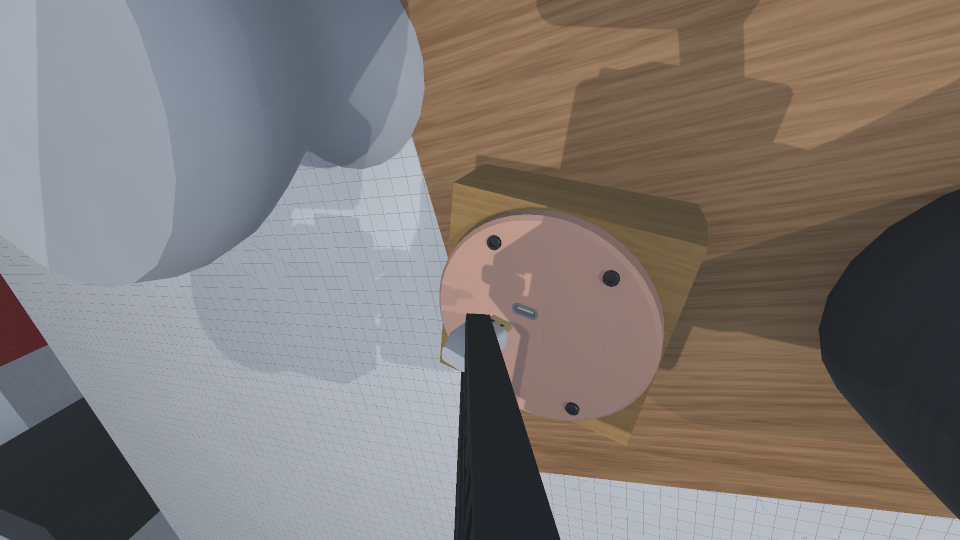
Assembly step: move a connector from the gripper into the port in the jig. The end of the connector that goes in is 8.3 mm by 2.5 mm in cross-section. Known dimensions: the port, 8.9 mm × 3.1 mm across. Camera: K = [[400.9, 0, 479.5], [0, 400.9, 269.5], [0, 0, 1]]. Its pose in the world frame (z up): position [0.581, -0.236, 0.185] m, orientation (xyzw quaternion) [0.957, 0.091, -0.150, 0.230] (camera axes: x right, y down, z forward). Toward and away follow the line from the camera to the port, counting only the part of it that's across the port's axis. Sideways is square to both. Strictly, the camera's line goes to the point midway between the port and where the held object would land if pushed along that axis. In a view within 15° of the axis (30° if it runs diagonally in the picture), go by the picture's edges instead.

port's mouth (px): [524, 311]
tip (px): [502, 321]
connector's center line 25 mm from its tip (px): [453, 359]
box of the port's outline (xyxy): [514, 305, 535, 317]
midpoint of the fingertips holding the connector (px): [475, 336]
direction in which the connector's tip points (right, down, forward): [0.59, -0.33, 0.74]
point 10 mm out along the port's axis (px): [514, 323]
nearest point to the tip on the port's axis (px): [500, 342]
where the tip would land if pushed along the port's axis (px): [527, 292]
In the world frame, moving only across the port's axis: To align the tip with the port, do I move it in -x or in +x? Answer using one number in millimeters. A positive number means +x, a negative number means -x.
0.4
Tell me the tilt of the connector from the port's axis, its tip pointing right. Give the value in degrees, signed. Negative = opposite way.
8
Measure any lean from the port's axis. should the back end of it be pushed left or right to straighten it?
right
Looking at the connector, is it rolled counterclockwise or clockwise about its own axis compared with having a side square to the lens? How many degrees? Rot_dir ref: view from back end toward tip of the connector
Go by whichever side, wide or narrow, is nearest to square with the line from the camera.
counterclockwise, 34°
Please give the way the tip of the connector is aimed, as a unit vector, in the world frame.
[0.29, 0.01, -0.96]
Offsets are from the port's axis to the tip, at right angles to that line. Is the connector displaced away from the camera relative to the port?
No
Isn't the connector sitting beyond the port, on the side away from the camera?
No
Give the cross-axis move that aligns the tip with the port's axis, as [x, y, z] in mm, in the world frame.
[0.4, -8.3, 0.1]
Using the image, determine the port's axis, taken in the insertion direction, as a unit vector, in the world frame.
[0.14, 0.00, -0.99]
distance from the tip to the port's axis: 8.4 mm
